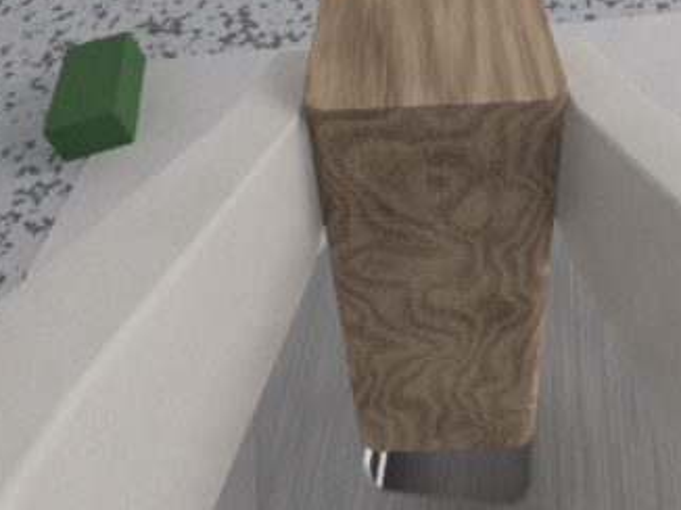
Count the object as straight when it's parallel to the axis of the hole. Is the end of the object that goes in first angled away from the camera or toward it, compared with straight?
toward
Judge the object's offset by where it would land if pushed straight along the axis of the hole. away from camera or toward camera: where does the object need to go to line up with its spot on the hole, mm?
away from camera, 3.7 mm
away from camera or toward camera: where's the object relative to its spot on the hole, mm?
toward camera, 3.7 mm
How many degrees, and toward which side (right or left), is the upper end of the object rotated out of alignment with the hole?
9° to the right
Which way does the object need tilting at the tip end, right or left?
Right
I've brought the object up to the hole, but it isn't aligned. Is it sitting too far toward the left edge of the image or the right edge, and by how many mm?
The right edge, 0.9 mm
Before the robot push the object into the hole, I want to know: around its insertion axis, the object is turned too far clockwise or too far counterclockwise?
Too far counterclockwise
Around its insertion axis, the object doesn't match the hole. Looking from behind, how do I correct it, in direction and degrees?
Clockwise by 10°
